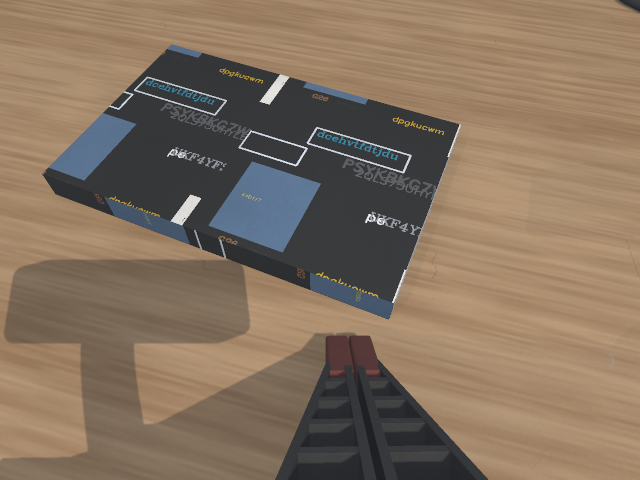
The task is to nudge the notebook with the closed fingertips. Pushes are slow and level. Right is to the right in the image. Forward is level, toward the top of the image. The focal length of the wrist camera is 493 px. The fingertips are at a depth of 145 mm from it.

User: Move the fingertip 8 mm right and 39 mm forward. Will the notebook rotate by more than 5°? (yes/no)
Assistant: yes
